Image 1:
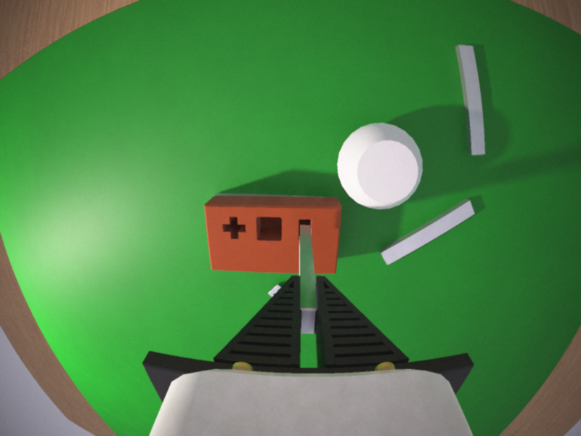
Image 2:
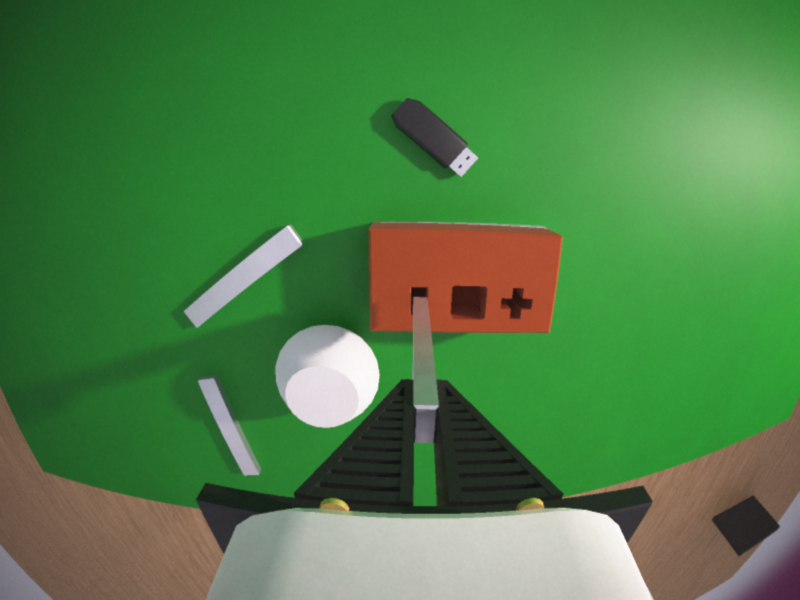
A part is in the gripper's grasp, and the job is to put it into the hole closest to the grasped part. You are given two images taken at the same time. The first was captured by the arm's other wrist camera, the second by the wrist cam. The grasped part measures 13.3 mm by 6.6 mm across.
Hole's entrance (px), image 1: [304, 229]
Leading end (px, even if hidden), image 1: [304, 233]
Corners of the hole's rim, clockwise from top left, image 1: [299, 219], [311, 219], [310, 239], [298, 239]
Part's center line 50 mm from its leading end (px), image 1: [306, 272]
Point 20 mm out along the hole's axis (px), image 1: [305, 241]
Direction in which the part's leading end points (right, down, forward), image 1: [0.03, -0.33, 0.94]
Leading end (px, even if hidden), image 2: [419, 309]
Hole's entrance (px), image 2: [418, 302]
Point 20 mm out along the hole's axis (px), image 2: [419, 316]
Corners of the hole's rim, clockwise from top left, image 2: [410, 287], [427, 287], [426, 316], [410, 315]
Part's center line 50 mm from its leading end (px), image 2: [422, 359]
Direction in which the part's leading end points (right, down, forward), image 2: [0.03, -0.33, 0.94]
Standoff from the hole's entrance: 9 mm
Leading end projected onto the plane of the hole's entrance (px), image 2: [419, 303]
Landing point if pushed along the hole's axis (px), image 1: [304, 228]
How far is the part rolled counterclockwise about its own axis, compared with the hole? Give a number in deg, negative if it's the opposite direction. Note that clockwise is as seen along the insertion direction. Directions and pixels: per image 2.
0.0
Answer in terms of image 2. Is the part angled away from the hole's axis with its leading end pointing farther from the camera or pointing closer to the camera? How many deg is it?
0.0°
